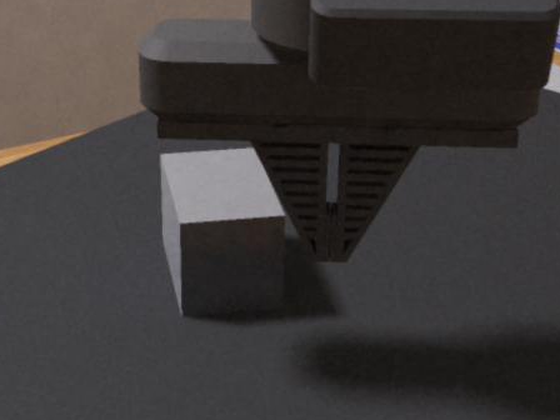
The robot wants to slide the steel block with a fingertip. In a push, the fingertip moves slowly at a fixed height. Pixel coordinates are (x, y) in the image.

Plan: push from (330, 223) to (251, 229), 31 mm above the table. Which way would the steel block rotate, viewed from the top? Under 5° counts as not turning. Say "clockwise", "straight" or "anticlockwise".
clockwise
